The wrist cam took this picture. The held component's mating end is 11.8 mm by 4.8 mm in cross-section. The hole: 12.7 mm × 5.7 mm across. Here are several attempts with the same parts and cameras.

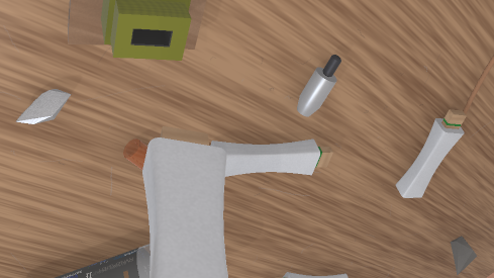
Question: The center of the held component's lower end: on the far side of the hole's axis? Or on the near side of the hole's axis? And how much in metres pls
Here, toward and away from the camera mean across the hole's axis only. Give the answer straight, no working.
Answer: 0.0026 m to the near side
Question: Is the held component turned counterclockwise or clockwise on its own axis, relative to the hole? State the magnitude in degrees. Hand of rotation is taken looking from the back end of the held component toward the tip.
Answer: 2 degrees clockwise
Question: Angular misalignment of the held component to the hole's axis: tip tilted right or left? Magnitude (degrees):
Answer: 8 degrees right
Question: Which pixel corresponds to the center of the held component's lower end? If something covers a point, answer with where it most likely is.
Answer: (183, 136)
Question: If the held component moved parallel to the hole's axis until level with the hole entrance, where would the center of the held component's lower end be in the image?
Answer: (153, 30)

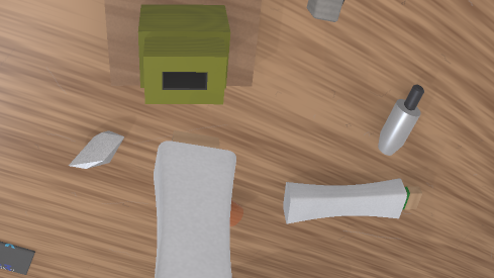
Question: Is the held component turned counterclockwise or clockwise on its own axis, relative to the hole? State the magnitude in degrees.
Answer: 9 degrees clockwise
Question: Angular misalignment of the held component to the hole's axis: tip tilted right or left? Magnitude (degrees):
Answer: 2 degrees right
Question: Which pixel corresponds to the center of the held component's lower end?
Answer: (194, 141)
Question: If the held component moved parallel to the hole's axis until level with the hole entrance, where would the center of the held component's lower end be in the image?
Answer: (191, 80)

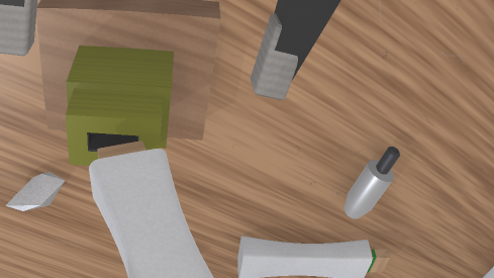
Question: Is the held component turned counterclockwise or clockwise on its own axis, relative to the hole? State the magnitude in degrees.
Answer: 4 degrees counterclockwise
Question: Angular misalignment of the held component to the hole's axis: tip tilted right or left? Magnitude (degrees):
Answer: 16 degrees left
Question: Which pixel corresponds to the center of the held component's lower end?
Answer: (120, 151)
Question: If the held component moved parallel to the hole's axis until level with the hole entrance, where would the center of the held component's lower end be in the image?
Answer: (121, 144)

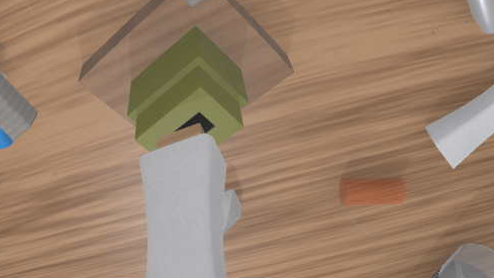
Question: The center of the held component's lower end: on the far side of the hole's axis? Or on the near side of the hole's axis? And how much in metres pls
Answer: 0.0036 m to the near side
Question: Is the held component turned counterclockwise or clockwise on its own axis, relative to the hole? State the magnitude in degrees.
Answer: 20 degrees clockwise
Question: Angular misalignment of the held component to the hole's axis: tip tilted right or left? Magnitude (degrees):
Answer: 0 degrees
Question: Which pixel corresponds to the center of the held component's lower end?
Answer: (182, 136)
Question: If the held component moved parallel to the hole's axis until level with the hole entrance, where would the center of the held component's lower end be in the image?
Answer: (181, 122)

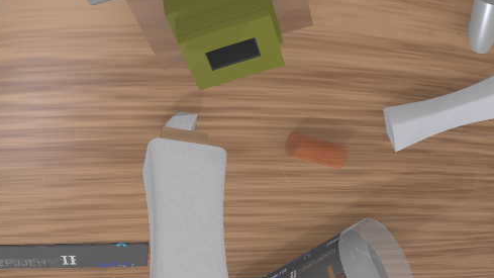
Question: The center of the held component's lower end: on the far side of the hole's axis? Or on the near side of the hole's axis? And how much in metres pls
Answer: 0.0115 m to the far side
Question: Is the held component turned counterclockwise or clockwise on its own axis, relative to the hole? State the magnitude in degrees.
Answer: 32 degrees clockwise
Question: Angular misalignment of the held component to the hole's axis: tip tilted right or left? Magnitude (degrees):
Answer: 2 degrees right
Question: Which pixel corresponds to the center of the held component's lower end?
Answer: (183, 136)
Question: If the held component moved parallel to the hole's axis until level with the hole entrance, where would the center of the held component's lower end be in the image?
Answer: (178, 96)

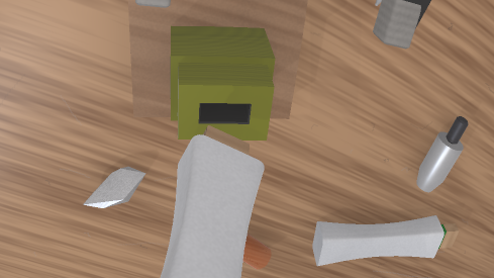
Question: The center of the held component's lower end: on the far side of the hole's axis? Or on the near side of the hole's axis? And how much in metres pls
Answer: 0.0038 m to the far side
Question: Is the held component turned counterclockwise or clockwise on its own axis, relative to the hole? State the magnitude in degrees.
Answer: 22 degrees clockwise
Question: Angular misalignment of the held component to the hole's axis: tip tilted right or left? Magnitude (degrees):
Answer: 10 degrees right
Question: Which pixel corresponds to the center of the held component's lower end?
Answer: (225, 140)
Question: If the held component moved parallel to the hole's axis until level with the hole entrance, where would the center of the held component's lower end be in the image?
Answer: (223, 126)

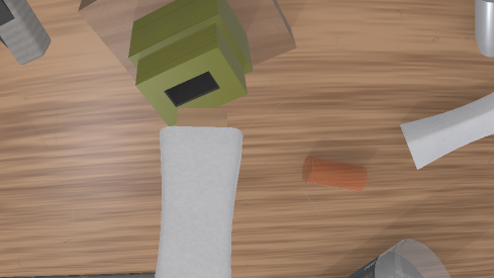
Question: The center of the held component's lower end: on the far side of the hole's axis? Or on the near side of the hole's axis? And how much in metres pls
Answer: 0.0010 m to the near side
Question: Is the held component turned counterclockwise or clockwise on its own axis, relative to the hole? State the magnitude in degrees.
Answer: 28 degrees clockwise
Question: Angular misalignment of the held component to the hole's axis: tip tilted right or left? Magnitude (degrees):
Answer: 4 degrees right
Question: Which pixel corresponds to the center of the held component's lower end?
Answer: (202, 115)
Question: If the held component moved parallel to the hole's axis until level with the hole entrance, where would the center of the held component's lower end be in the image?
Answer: (201, 86)

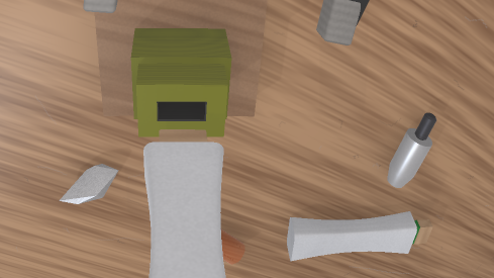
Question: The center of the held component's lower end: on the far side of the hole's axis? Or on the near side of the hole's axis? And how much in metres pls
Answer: 0.0000 m
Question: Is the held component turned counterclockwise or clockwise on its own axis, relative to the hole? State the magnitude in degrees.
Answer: 0 degrees
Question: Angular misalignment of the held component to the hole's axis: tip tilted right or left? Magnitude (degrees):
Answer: 0 degrees
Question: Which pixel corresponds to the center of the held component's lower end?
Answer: (182, 136)
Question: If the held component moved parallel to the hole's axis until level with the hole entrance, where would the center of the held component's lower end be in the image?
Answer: (181, 111)
